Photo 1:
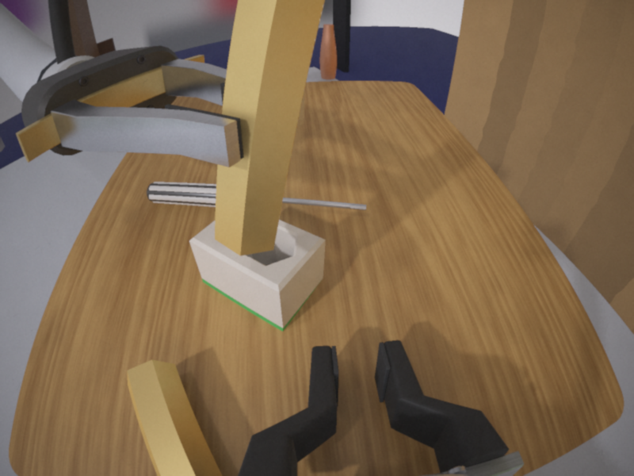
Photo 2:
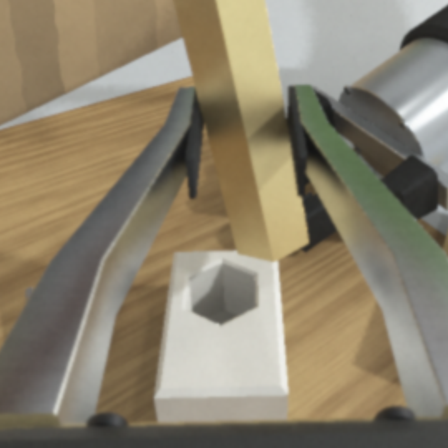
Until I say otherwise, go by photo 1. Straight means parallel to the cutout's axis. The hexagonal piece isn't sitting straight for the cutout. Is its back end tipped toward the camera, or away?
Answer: Away

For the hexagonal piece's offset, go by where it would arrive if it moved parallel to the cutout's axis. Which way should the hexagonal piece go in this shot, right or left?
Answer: It should go right.

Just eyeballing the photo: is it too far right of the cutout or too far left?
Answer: It's too far left.

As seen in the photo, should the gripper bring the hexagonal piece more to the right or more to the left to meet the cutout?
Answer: It should bring it more to the right.

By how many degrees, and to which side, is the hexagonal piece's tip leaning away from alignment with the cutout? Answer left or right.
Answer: 11 degrees, left

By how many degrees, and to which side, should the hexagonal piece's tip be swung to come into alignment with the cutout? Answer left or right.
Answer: 11 degrees, right

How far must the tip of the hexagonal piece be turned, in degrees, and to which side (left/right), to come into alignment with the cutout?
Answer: 11 degrees, right

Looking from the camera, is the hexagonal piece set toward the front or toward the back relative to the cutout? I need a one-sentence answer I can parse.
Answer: It is set toward the front.
